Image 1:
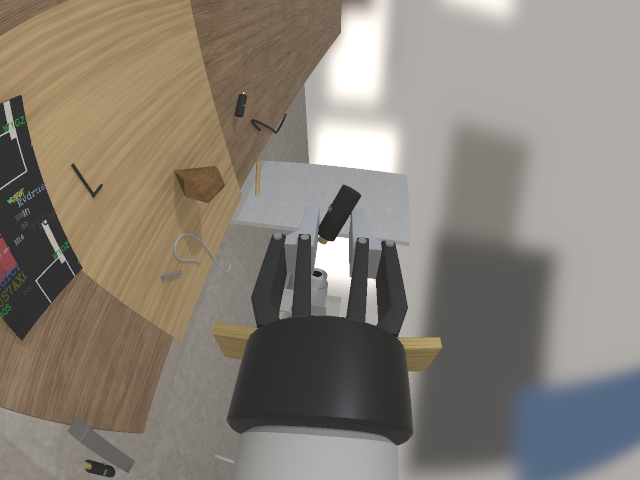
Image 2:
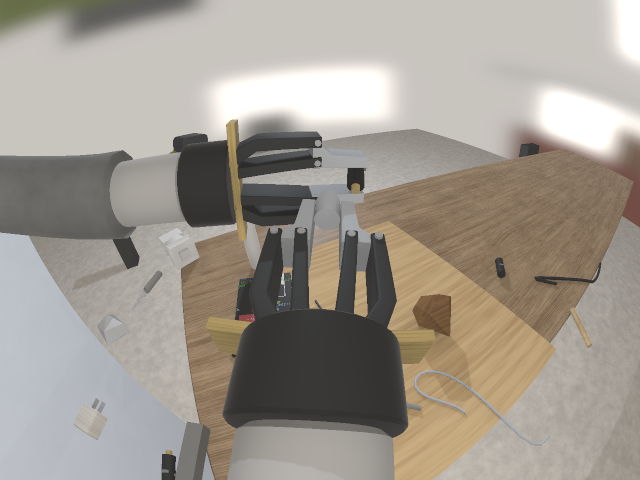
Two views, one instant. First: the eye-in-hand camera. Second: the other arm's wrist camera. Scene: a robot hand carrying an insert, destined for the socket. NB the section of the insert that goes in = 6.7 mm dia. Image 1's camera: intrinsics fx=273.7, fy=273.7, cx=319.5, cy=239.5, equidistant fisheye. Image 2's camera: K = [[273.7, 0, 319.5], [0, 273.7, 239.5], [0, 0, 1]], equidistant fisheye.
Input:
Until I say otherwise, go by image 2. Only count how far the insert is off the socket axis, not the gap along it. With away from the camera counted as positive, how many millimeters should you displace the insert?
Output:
-2.1 mm
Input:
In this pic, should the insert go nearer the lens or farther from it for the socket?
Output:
Nearer
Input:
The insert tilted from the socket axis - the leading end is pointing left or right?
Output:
Left
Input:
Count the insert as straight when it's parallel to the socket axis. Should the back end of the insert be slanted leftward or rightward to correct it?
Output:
It should be slanted leftward.
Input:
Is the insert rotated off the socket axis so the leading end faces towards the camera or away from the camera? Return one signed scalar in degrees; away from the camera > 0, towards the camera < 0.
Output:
19
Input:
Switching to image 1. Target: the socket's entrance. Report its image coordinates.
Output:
(316, 273)
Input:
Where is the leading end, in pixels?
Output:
(321, 241)
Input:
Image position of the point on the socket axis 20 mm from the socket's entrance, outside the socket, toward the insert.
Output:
(321, 246)
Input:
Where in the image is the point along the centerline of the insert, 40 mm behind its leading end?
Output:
(351, 192)
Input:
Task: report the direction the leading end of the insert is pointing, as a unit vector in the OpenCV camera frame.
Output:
[-0.47, 0.80, 0.38]
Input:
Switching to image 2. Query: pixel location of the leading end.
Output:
(355, 191)
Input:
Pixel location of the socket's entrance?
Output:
(328, 198)
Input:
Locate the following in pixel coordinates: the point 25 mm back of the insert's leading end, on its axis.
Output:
(355, 169)
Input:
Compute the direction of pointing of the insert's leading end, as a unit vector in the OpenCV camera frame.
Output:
[-0.08, 0.85, -0.52]
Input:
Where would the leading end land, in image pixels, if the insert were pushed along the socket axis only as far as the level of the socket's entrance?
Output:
(356, 199)
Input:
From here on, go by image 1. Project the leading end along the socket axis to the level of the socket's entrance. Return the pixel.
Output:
(318, 257)
